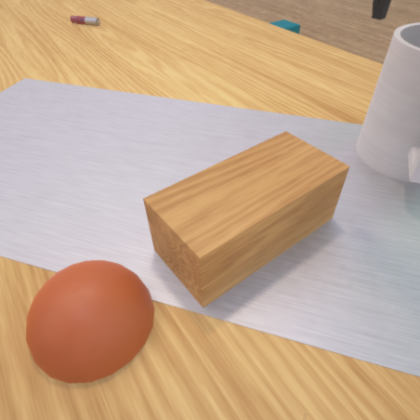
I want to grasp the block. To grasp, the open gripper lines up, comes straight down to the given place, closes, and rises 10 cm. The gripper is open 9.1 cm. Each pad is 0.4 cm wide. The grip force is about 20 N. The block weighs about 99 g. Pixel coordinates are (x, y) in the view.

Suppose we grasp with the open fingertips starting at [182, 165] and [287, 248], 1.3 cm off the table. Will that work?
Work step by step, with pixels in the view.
Way in: clear.
The fingers overlap it by 2.5 cm from their tips.
Width at the pads: 4.4 cm
Once gripped, the pads press on it head-on.
Weight: about 99 g
Center of mass: [249, 209], 0.0 cm horizontally from the middle of where it's gripped
The pads can hold that.
Answer: Yes.
